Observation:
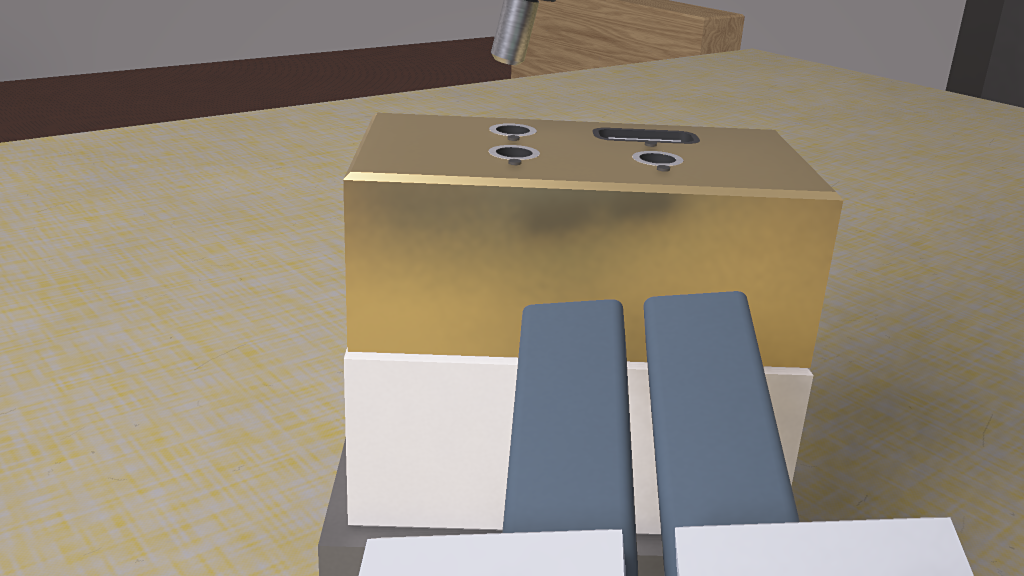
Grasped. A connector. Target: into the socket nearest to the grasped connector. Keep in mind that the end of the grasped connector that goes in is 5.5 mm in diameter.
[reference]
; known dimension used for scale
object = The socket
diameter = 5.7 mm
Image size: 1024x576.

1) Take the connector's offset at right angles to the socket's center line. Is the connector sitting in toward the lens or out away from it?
in
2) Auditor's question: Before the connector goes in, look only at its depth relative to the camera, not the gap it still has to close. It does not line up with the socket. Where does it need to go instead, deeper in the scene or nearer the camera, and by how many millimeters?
Deeper in the scene, 1.7 mm
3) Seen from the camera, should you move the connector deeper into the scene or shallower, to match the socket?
Deeper
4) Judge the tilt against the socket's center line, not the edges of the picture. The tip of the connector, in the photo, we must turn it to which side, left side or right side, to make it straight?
right
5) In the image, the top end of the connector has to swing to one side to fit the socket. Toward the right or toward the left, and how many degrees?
Toward the left, 11.5°
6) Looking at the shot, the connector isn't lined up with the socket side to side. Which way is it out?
Left
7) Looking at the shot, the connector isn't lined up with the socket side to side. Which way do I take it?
Right
